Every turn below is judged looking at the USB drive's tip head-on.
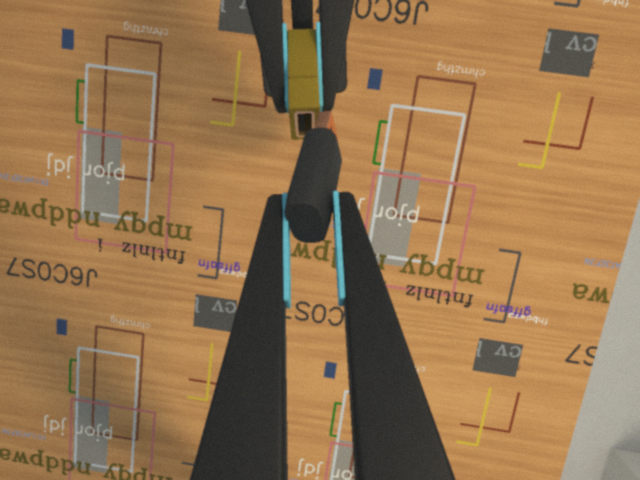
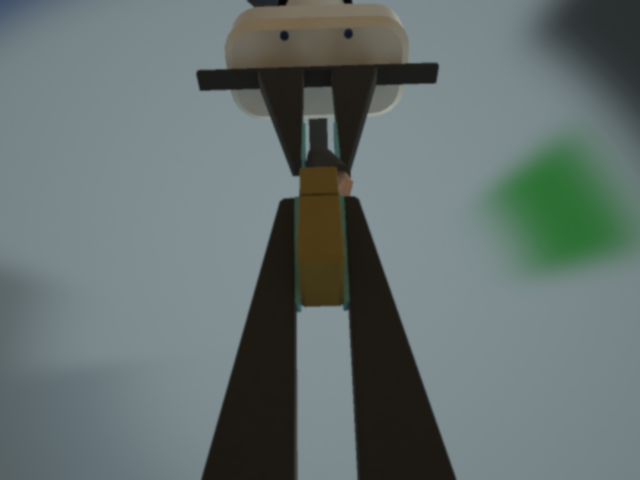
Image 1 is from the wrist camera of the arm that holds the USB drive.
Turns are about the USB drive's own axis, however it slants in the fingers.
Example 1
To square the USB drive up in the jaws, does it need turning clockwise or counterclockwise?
Counterclockwise
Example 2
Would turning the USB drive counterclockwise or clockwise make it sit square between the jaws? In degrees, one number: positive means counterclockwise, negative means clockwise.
13
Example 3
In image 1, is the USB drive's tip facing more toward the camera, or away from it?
Away
